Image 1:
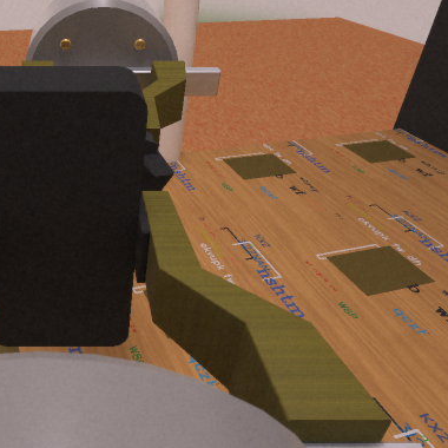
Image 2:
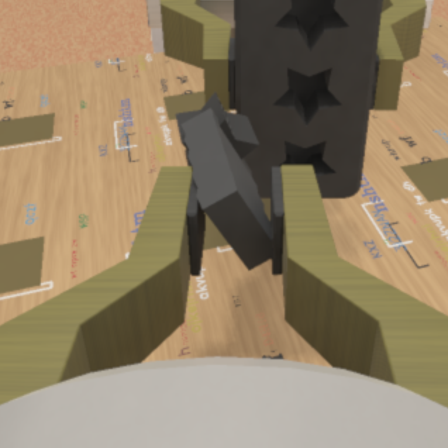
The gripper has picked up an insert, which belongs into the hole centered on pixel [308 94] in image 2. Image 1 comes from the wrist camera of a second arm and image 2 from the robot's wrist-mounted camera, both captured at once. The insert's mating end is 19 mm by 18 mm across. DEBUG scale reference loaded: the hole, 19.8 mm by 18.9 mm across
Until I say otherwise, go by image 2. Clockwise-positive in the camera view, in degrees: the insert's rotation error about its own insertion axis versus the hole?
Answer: -26°
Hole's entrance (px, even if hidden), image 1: (55, 204)
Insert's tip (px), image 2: (210, 124)
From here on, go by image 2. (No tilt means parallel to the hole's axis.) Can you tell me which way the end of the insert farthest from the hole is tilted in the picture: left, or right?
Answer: Right
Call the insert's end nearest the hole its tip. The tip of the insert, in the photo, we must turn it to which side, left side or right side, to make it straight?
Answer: right
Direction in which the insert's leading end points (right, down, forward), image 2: [-0.25, -0.46, 0.85]
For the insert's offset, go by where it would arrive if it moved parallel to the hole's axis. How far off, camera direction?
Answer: 2.1 mm too far from the camera.
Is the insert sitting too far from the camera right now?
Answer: Yes
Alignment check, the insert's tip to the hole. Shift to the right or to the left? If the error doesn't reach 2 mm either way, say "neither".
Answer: Right
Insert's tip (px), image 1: (145, 190)
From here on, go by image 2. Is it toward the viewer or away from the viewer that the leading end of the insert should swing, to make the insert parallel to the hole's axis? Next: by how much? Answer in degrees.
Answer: 0°
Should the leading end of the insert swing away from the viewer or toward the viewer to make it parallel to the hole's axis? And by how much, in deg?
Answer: 0°
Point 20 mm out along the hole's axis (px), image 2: (315, 133)
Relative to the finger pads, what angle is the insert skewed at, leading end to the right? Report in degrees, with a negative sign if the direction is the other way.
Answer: -13
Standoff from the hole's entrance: 10.9 mm
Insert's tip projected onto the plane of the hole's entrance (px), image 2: (212, 104)
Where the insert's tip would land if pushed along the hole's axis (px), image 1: (151, 213)
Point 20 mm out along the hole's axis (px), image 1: (57, 165)
